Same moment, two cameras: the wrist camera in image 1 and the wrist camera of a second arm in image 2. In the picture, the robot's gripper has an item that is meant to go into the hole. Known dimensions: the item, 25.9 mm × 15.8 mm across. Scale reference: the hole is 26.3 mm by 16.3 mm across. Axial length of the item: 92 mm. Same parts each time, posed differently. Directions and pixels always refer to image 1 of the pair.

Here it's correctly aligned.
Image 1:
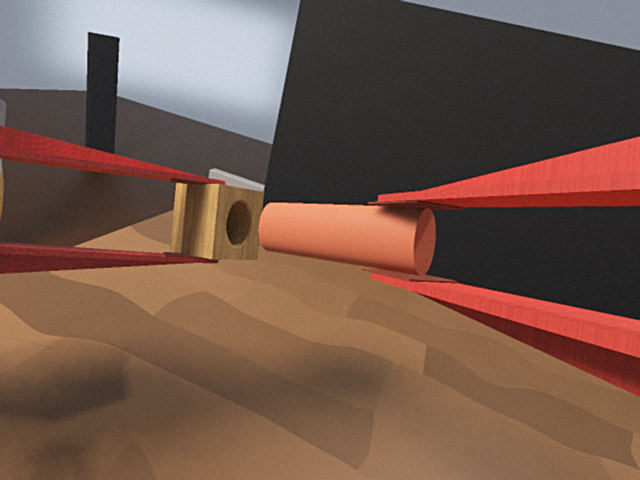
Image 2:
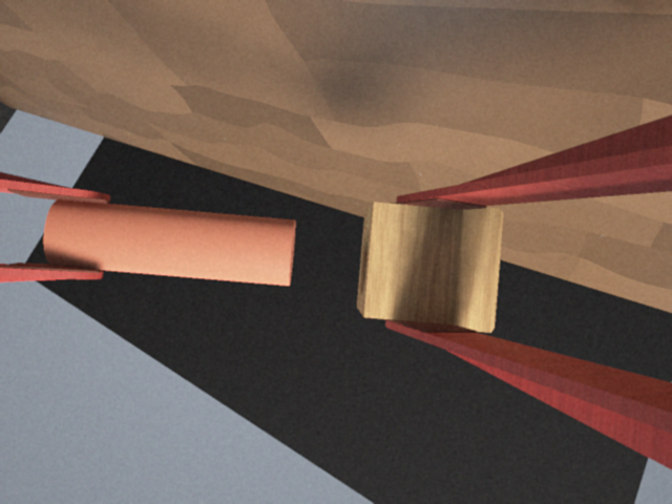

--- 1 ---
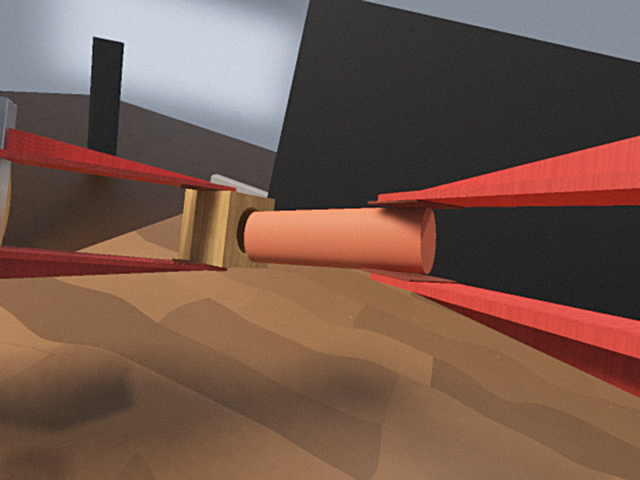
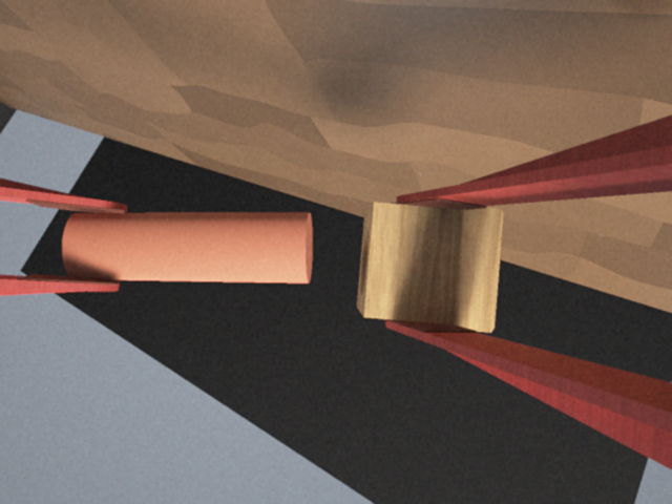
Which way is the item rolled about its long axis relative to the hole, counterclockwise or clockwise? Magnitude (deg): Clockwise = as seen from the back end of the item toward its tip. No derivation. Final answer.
1° counterclockwise
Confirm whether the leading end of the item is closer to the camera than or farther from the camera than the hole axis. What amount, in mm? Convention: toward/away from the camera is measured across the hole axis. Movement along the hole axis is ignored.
12.2 mm closer
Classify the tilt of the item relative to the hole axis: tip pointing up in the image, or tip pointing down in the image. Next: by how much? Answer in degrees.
4° down
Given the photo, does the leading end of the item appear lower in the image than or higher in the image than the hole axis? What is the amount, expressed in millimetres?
2.6 mm lower
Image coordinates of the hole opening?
(249, 231)
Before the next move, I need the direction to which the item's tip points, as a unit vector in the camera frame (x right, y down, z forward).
[-0.81, -0.01, 0.59]
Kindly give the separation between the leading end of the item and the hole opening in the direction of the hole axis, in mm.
21.9
